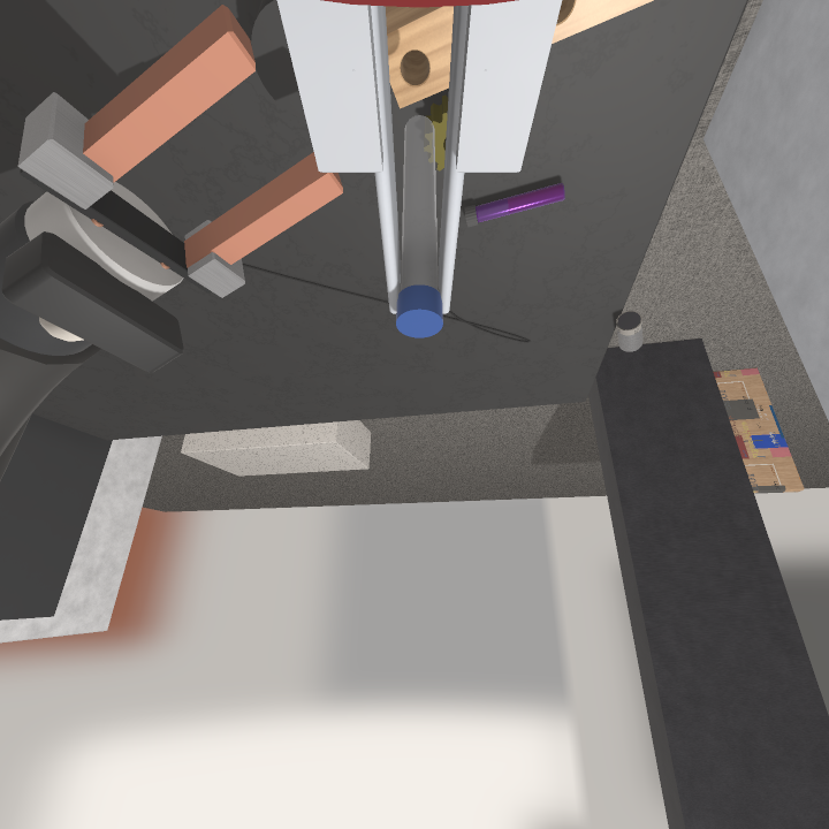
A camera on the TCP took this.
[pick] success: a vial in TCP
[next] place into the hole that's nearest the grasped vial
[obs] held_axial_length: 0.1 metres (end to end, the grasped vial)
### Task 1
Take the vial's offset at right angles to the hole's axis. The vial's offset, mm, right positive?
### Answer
2.3 mm

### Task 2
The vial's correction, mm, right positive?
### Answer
-2.3 mm

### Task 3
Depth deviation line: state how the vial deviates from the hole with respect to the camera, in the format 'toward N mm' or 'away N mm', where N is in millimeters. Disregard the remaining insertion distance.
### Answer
away 1.8 mm

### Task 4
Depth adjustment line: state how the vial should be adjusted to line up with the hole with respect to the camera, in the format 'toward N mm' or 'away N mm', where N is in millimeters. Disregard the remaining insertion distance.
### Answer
toward 1.8 mm

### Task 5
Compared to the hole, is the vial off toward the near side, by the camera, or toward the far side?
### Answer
Toward the far side, 1.8 mm.
